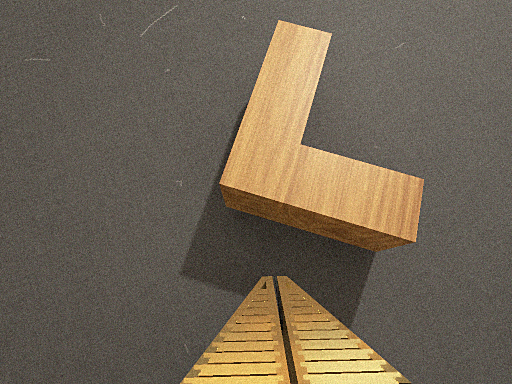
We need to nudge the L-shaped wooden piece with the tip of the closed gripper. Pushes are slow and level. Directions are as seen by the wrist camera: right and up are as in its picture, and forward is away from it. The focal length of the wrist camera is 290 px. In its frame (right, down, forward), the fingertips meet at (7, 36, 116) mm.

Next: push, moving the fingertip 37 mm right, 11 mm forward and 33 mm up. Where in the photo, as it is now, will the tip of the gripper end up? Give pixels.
(357, 200)

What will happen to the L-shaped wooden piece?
It slides, and turns counterclockwise by about 20° (seen from above).
